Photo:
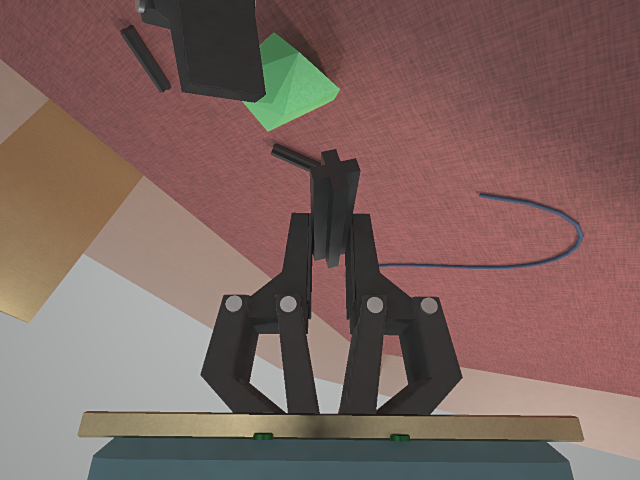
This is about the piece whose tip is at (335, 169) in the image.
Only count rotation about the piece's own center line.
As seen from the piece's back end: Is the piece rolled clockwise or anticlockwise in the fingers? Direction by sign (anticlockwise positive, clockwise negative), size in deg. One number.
-15
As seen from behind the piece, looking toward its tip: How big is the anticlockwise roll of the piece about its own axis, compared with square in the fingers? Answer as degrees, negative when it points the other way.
-15
